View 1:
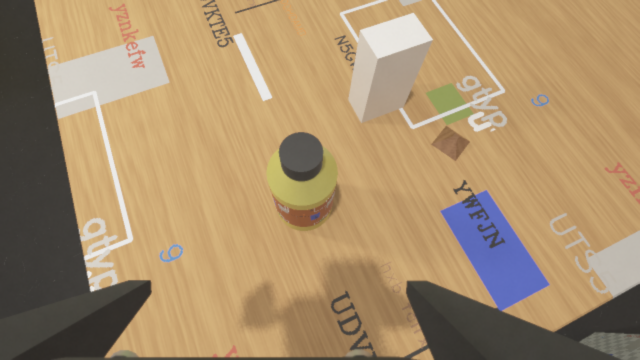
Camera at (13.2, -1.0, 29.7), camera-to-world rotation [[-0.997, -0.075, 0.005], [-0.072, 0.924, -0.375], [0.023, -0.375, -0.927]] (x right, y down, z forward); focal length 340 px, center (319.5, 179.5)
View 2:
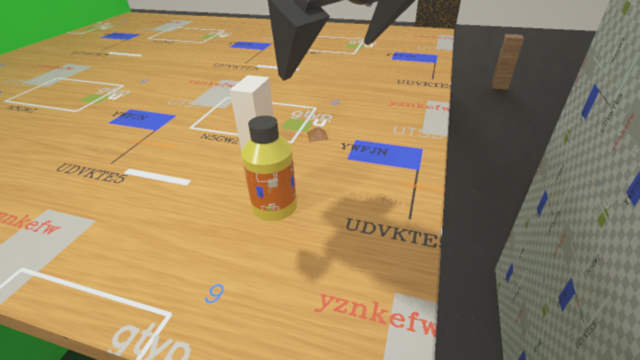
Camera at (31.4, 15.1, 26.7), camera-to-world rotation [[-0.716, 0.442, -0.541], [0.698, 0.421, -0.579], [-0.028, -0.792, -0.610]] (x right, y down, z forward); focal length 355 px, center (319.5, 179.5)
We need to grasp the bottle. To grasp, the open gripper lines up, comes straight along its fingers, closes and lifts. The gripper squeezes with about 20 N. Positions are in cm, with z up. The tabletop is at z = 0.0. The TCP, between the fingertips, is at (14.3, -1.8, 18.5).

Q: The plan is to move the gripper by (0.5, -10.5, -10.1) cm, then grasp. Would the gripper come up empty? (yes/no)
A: no

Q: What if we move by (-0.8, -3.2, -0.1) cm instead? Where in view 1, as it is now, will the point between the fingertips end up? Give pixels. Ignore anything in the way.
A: (313, 194)

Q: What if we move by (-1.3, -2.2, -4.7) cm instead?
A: (321, 248)

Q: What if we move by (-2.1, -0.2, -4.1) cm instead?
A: (336, 292)

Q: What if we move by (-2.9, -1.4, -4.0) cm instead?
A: (358, 266)

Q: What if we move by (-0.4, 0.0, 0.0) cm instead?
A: (291, 287)

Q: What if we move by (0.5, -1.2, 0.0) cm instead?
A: (270, 247)

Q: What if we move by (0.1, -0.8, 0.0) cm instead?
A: (281, 259)
